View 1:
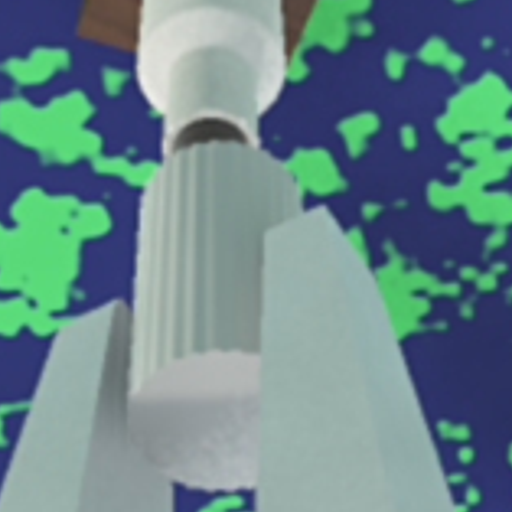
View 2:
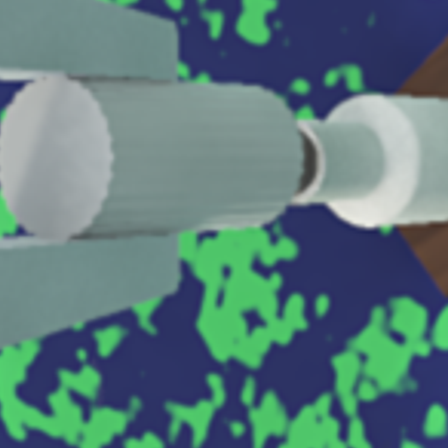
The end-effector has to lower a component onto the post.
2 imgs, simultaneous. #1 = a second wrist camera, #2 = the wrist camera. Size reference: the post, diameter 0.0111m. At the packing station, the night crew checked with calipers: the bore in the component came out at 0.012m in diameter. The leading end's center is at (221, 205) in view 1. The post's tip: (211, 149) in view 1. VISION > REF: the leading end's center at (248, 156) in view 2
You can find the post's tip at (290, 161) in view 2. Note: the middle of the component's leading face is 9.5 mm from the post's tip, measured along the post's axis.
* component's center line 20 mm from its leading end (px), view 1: (222, 336)
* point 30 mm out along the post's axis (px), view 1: (210, 336)
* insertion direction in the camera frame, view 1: [0.00, -0.45, 0.89]
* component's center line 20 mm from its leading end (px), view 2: (129, 157)
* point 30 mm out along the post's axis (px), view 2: (119, 164)
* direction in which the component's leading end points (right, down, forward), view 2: [0.51, 0.01, 0.86]
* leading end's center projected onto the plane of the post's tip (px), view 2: (297, 156)
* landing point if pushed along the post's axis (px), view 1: (221, 153)
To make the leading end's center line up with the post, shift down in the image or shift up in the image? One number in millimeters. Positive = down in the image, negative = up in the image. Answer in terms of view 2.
0.8
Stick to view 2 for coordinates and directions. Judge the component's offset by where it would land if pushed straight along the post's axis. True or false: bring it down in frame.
True
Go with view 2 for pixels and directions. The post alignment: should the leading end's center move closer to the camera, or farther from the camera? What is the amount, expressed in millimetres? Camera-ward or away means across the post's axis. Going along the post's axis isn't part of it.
1.1 mm farther
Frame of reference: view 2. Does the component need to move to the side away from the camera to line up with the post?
Yes
